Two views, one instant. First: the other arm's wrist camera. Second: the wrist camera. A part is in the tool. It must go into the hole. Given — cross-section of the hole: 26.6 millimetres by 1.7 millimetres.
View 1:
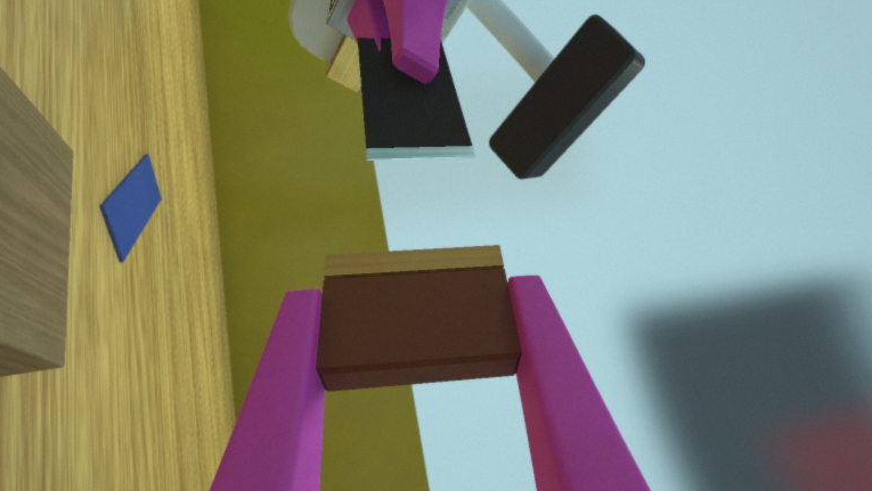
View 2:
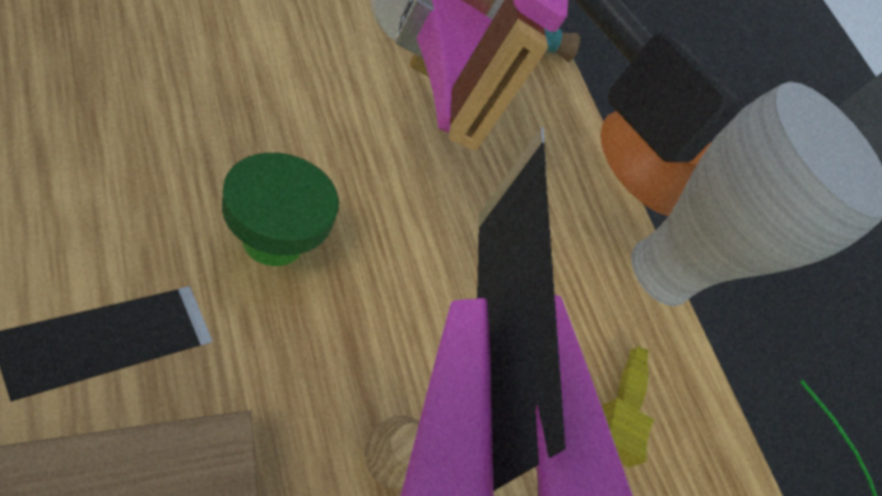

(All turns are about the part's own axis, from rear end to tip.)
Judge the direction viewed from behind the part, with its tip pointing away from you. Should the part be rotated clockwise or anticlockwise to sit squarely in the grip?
anticlockwise
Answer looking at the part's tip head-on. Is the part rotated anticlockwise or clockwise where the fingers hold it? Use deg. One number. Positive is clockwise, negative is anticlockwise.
-30
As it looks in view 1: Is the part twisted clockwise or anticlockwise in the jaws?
anticlockwise
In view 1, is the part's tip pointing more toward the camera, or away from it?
toward
